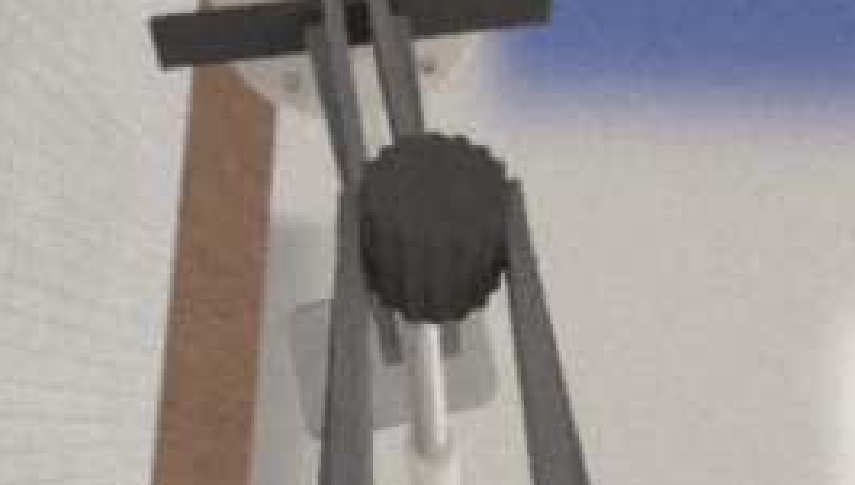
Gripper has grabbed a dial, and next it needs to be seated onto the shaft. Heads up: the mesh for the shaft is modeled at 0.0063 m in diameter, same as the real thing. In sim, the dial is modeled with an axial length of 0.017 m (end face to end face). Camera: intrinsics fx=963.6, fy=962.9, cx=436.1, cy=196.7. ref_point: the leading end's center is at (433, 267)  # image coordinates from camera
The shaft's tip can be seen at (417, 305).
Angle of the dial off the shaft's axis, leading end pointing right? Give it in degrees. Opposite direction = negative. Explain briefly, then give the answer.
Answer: Leading end at (433, 267)
10 mm back along its center line: (434, 219)
If it were straight, that would be at (431, 228)
The difference has a component of 4.3 px right
At about 7.72 px/mm, that's 4.3 / 7.72 = 0.6 mm
Its back end leans asin(0.6 / 10) = 3° that way, so its leading end points left
So: -3
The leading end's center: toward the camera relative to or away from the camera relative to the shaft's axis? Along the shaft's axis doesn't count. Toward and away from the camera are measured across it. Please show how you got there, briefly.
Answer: Leading end at (433, 267), shaft at (417, 305)
Gap along the axis ≈ 6.7 mm
Pushed straight on, it lands at (435, 291)
Its miss has a component of 12.9 px away from the camera
Scale that way ≈ 6.18 px/mm
Offset = 12.9 / 6.18 = 2.1 mm
So: away
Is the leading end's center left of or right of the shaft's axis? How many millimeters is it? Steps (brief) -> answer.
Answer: Leading end at (433, 267), shaft at (417, 305)
Gap along the axis ≈ 6.7 mm
Pushed straight on, it lands at (435, 291)
Its miss has a component of 19.3 px right
Scale that way ≈ 7.01 px/mm
Offset = 19.3 / 7.01 = 2.8 mm
So: 2.8 mm right
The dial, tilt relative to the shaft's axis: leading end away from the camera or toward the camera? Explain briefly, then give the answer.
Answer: If it were straight, the dial would be seen about 30° from end-on
It's seen about 38° from end-on
Its back end leans 38 - 30 = 8° away from the camera, so its leading end points toward the camera
So: toward
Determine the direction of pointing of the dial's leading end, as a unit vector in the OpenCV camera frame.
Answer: [-0.02, 0.68, 0.74]
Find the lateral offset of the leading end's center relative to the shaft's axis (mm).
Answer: 3.5
